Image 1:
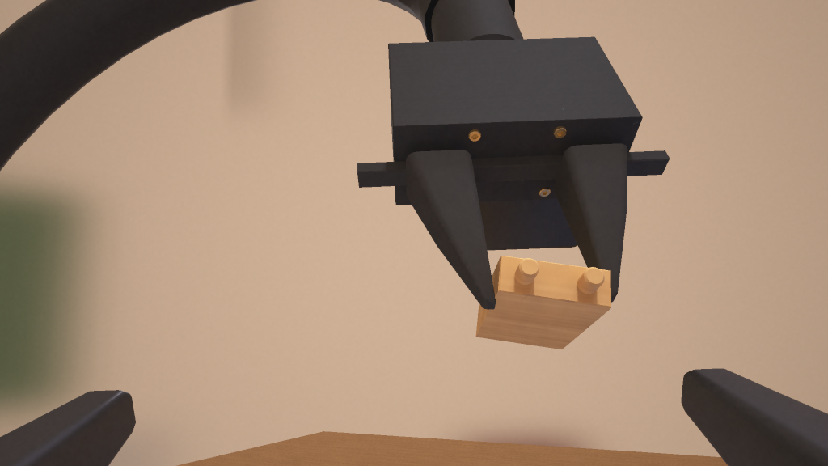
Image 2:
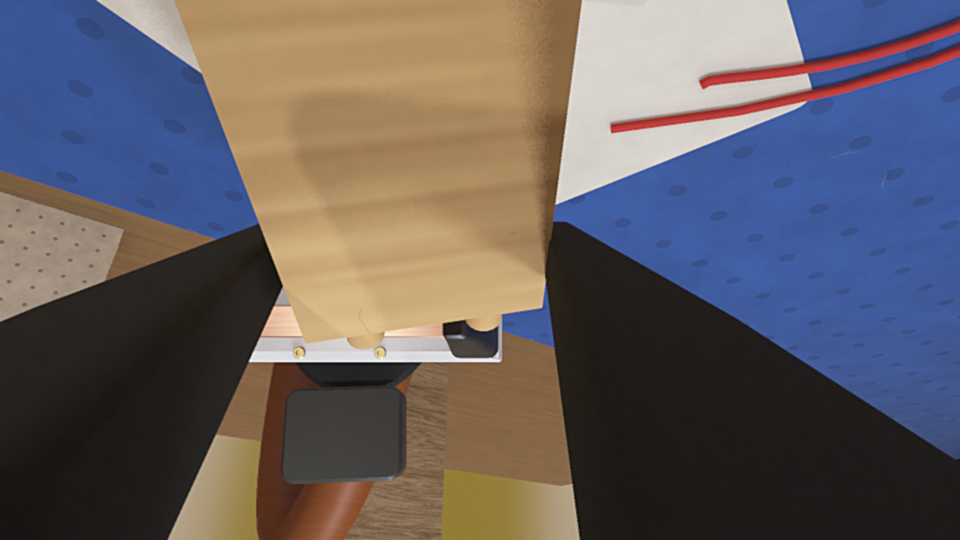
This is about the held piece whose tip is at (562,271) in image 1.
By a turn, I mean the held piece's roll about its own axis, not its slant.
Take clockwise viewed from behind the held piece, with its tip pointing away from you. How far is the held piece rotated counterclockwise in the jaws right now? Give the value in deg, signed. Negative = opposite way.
12
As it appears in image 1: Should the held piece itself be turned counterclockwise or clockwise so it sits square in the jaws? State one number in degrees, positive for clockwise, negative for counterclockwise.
-12
